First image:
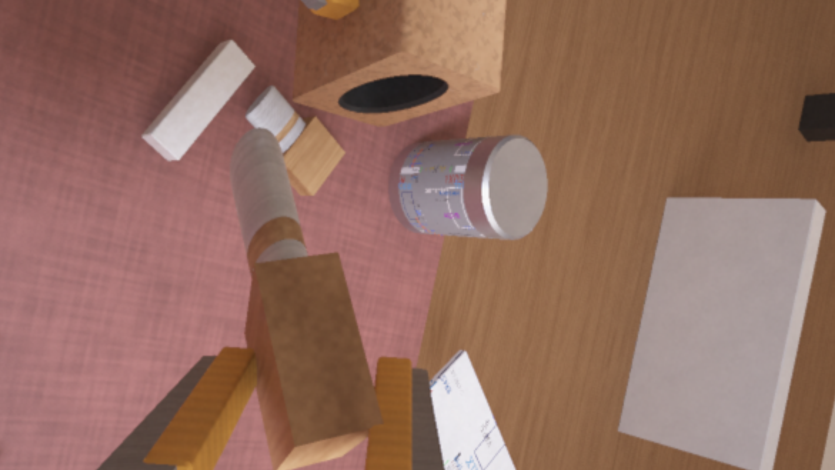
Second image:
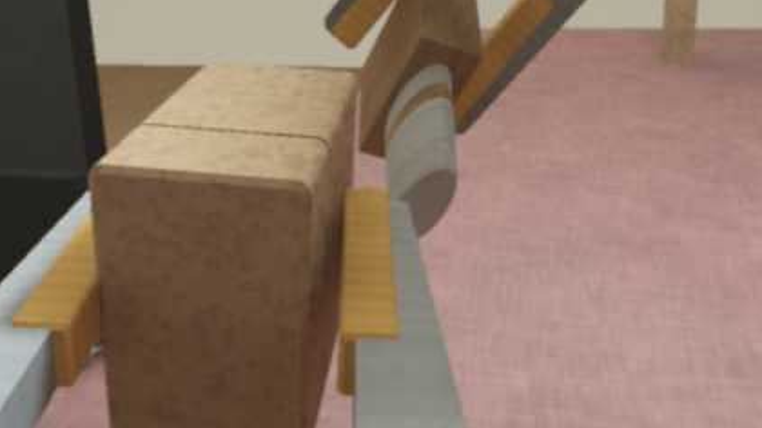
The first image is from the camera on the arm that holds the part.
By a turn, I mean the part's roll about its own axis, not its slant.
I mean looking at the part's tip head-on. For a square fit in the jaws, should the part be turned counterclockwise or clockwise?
clockwise
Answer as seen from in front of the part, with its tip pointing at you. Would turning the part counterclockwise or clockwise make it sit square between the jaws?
clockwise
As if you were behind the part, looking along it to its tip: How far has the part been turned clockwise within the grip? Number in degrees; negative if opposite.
14
